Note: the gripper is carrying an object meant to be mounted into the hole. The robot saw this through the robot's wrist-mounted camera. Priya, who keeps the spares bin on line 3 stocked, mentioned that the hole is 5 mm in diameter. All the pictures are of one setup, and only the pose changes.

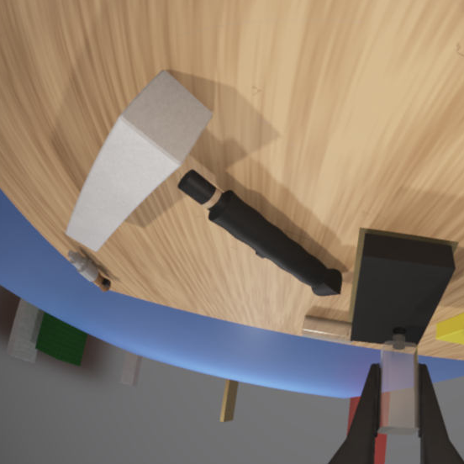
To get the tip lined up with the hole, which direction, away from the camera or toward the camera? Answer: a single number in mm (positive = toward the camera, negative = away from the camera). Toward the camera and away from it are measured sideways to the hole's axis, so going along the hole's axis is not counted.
0.0
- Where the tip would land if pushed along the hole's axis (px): (399, 330)
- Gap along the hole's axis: 2.7 mm

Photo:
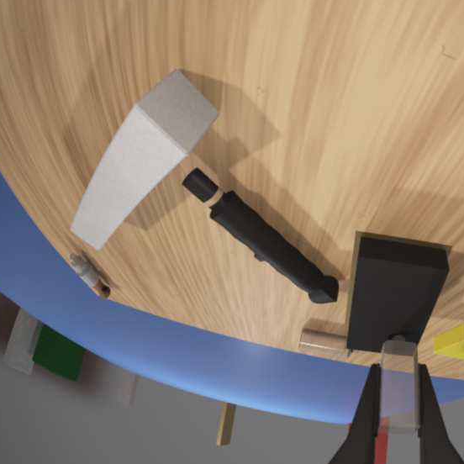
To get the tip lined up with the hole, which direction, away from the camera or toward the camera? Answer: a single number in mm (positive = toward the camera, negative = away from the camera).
-0.2
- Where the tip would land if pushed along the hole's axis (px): (399, 337)
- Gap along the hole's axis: 0.3 mm

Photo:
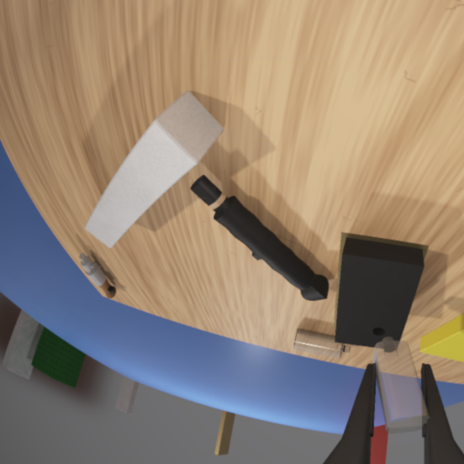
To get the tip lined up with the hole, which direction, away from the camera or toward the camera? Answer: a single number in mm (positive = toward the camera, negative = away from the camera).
-5.3
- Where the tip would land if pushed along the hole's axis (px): (388, 323)
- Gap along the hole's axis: 8.3 mm
